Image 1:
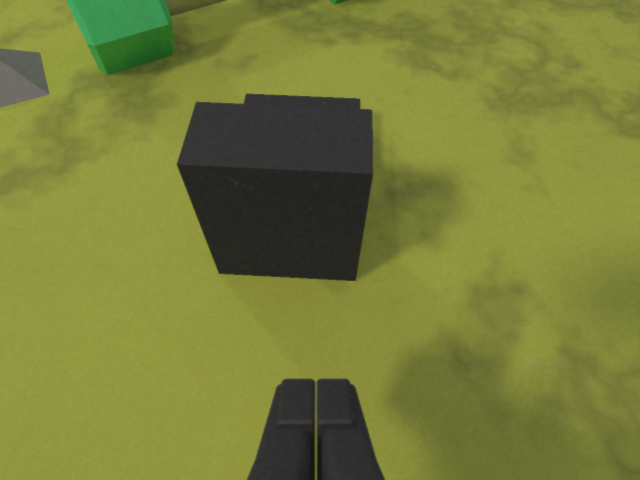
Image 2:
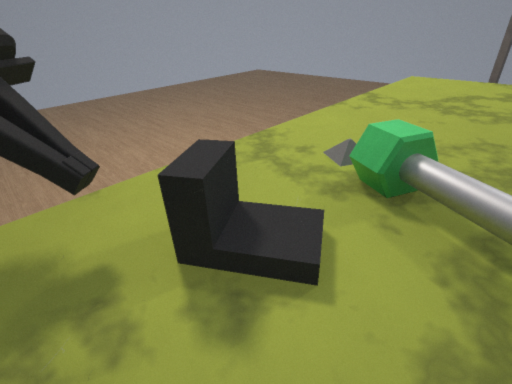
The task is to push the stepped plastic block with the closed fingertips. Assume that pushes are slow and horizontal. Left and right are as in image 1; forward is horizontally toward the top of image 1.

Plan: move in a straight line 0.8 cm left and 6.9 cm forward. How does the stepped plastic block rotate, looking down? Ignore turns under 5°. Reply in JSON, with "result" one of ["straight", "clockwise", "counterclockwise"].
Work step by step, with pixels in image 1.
The push goes from (315, 416) to (291, 182).
In image 1, it goes mostly up.
The center of mass is at (291, 182). Projected to the push's height, it's at (287, 133).
The push's line passes through the center of mass.
Pushing up, through the center of mass, slides it with almost no turn.
Answer: {"result": "straight"}

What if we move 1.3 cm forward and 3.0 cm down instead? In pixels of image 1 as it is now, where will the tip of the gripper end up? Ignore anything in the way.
(316, 390)

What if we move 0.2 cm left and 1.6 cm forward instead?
(308, 348)

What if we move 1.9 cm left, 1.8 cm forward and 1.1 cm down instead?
(244, 354)

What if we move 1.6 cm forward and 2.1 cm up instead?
(316, 311)
